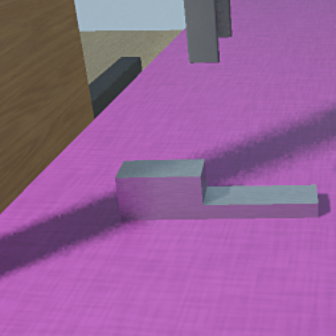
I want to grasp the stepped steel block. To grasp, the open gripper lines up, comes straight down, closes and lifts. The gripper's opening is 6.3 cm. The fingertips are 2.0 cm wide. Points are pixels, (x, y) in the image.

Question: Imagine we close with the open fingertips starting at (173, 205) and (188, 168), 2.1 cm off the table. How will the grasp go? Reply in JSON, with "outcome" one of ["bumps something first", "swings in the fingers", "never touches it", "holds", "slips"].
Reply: {"outcome": "holds"}
